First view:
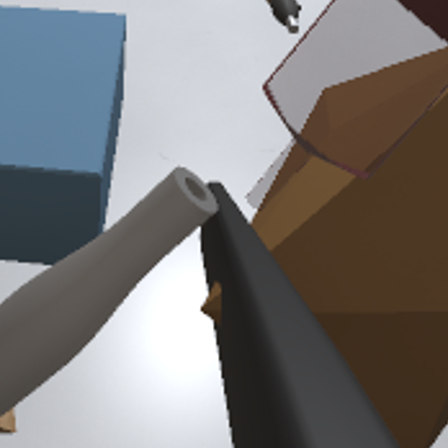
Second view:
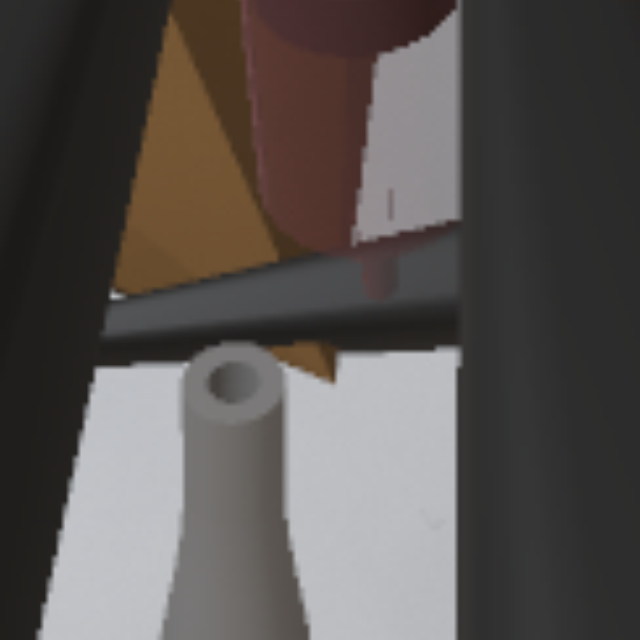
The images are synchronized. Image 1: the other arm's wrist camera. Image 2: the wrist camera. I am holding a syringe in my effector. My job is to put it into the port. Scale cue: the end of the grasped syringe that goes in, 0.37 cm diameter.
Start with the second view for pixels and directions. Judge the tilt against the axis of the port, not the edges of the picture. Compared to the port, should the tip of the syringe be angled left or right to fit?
Left.

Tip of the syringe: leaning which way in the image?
Right

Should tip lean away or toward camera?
toward

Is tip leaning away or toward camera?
away

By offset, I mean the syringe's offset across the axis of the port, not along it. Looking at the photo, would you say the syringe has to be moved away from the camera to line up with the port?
No

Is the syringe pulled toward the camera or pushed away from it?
pushed

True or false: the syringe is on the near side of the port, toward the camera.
False

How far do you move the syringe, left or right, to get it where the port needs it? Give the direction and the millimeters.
13.6 mm left

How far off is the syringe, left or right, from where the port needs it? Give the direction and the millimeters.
13.6 mm right
